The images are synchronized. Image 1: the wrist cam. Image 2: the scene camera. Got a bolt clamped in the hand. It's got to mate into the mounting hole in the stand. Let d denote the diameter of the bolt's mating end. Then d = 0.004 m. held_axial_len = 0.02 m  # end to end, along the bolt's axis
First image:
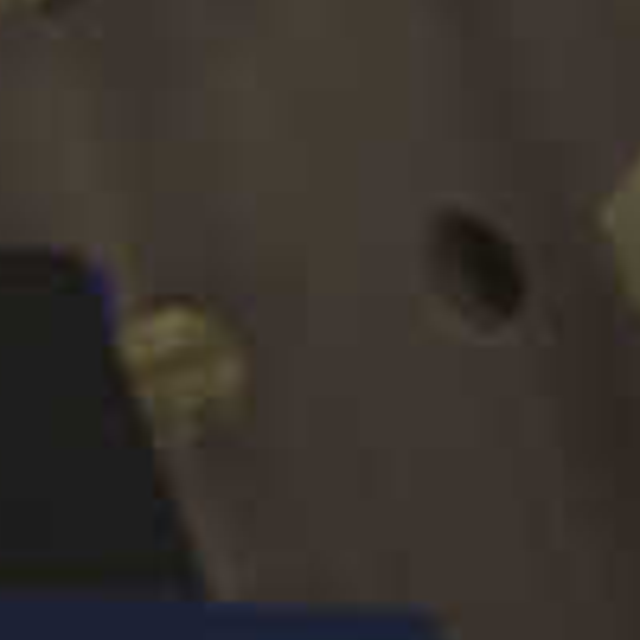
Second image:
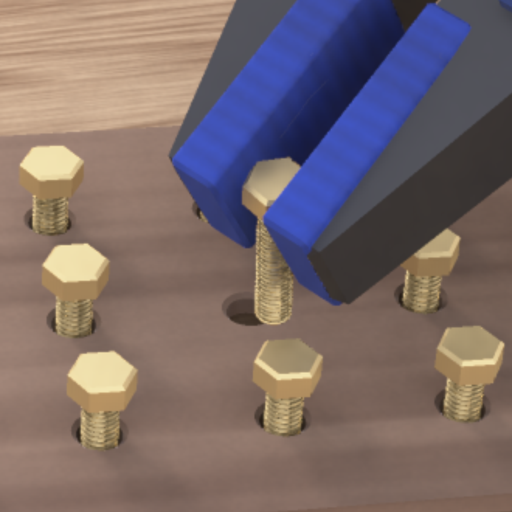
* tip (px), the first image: [219, 371]
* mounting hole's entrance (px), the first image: [467, 278]
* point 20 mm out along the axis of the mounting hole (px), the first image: [100, 434]
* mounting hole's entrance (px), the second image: [249, 308]
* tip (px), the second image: [273, 311]
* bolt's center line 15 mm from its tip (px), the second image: [276, 214]
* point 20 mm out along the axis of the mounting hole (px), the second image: [261, 158]
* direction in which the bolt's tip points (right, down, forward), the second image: [0.01, 0.70, 0.72]
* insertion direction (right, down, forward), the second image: [-0.04, 0.82, 0.57]
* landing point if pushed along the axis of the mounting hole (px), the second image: [269, 359]
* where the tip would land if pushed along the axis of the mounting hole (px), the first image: [328, 325]

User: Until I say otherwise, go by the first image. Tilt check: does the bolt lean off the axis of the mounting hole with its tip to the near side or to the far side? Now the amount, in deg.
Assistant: 9.7° to the near side

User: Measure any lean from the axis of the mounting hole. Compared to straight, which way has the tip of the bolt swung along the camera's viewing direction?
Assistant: Toward the camera

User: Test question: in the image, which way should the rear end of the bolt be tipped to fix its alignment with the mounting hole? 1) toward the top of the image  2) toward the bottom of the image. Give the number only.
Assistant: 2

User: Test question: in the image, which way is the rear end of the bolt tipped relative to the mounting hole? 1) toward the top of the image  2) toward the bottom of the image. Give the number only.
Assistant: 1

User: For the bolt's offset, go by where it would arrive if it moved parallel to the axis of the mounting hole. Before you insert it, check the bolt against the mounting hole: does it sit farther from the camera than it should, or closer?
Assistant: Farther

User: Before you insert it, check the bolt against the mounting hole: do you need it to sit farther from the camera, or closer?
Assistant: Closer

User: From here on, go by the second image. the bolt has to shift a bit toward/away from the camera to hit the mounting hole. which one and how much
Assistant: away, 8.3 mm
